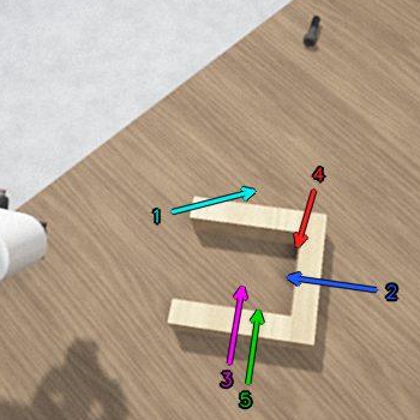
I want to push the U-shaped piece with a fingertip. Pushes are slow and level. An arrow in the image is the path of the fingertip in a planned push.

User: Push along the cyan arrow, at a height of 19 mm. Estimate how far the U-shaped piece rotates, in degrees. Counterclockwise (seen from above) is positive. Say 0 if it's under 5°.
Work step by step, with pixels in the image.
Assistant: The push goes from [172, 211] to [253, 191].
In the image, it goes mostly right.
The center of mass is at [263, 273].
The push's line passes above the center of mass.
Pushing right, above the center of mass, turns it clockwise.
Answer: -34
